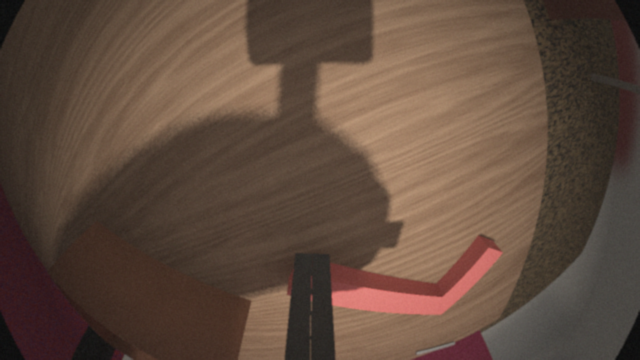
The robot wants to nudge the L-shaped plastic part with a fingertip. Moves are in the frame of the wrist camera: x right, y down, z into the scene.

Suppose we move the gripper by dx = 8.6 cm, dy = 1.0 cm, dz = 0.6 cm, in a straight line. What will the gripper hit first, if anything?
Nothing

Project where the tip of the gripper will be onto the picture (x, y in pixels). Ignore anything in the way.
(435, 260)

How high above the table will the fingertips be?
1.1 cm

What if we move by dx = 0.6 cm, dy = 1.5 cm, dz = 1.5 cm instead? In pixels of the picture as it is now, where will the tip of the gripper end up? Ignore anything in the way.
(321, 270)
